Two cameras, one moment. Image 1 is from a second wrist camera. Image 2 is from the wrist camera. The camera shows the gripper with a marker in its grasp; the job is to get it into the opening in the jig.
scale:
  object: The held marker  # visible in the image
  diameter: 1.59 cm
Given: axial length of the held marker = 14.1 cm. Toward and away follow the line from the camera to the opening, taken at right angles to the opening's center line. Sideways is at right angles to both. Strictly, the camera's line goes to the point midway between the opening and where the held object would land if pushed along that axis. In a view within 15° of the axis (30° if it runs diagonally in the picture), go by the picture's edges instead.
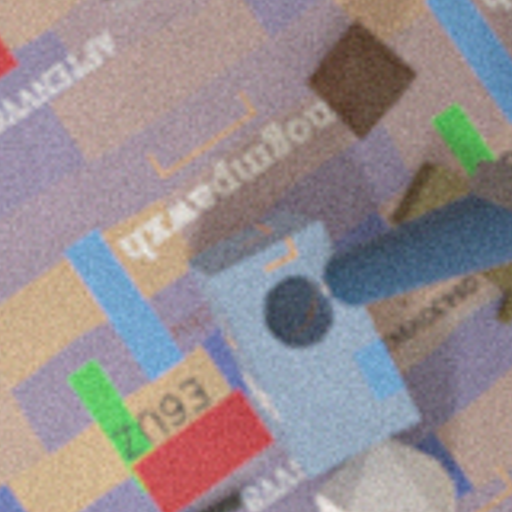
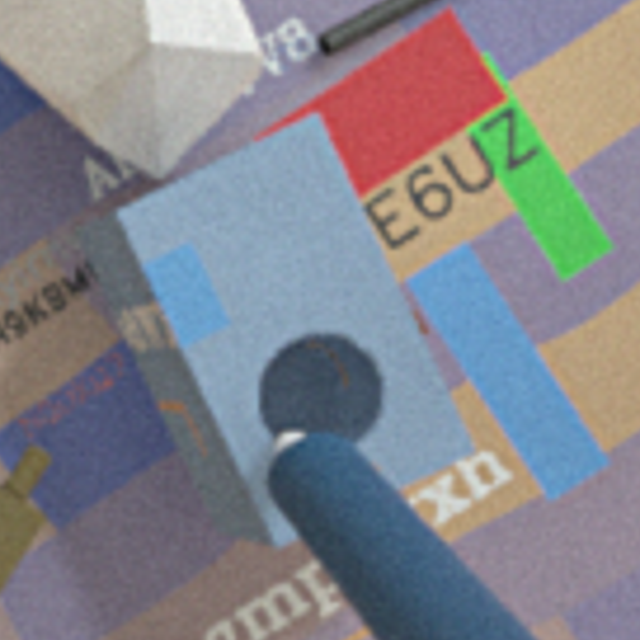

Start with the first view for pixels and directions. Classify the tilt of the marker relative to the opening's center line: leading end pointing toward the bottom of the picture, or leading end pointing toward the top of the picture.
Down

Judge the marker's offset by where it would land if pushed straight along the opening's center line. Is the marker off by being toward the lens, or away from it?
Away from the lens, 2.8 mm.

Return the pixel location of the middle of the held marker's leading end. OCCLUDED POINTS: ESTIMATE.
[322, 288]

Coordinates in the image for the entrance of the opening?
[299, 311]

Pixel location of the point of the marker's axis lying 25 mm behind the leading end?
[356, 276]

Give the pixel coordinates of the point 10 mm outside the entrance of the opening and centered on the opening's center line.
[311, 318]

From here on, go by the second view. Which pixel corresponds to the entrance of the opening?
[321, 396]

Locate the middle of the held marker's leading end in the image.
[280, 434]

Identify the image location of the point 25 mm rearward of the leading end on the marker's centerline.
[324, 487]

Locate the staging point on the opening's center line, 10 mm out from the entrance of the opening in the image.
[343, 396]

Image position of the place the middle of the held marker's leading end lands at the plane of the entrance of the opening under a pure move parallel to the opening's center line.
[279, 434]

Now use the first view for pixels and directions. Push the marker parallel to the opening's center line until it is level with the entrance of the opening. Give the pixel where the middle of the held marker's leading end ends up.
[322, 288]
